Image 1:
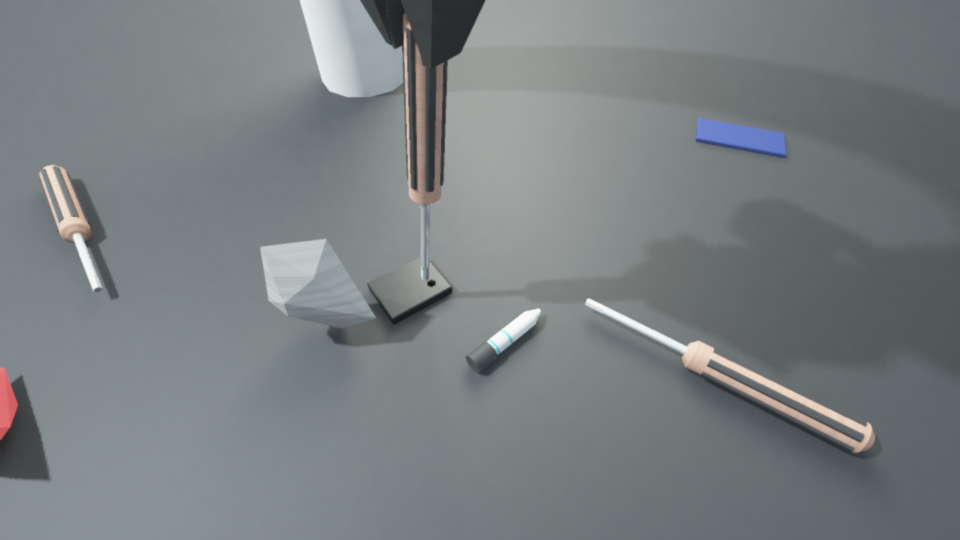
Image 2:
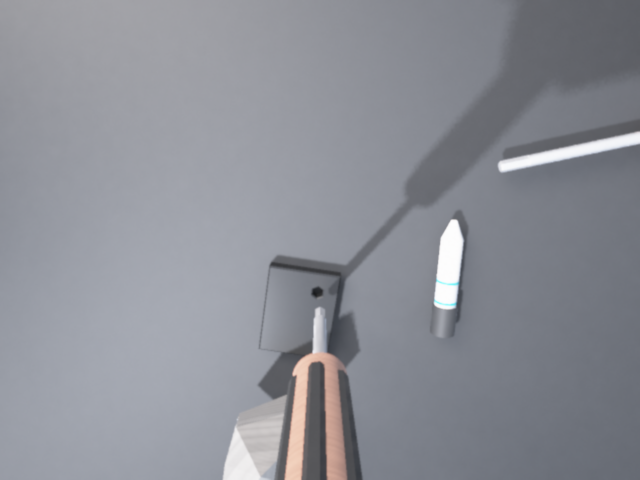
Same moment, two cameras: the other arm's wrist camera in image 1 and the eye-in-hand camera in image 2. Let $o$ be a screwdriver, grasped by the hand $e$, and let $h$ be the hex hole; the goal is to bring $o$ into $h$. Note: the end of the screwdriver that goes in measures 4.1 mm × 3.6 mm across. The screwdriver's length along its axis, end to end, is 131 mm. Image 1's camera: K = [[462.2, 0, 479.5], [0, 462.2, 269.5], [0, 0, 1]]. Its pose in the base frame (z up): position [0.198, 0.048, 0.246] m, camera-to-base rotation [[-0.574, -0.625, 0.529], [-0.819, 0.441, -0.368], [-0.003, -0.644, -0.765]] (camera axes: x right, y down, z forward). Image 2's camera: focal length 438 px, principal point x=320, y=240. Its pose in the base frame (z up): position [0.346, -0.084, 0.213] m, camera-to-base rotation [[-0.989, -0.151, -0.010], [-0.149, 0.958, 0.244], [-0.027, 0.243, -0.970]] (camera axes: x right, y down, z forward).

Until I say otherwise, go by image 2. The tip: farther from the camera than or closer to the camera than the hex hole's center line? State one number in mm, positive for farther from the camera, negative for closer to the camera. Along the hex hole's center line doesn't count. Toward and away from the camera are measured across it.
4.1
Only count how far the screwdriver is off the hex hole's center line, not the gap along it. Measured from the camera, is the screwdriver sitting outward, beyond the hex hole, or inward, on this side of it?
Outward
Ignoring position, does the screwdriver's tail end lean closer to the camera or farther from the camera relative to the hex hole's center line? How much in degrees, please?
6 degrees closer
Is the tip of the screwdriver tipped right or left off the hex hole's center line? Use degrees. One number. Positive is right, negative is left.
-1
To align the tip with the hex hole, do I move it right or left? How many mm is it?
1.6 mm left
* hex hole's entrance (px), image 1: x=431, y=283
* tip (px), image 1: x=425, y=278
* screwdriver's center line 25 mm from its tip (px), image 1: x=425, y=244
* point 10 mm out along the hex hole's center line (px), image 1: x=429, y=271
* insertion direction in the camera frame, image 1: [0.00, 0.64, 0.76]
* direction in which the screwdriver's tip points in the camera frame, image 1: [-0.09, 0.68, 0.73]
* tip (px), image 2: x=320, y=311
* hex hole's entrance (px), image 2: x=317, y=292
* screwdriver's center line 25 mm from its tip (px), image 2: x=320, y=335
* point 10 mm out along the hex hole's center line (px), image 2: x=316, y=302
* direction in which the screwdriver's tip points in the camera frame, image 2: [0.00, -0.15, 0.99]
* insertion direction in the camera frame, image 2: [0.03, -0.24, 0.97]
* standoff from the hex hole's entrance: 9.1 mm
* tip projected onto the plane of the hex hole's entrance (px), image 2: x=320, y=302
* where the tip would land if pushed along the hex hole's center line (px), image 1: x=426, y=288
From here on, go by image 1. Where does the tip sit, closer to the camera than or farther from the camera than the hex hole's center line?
closer
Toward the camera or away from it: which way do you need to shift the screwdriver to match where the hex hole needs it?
Away
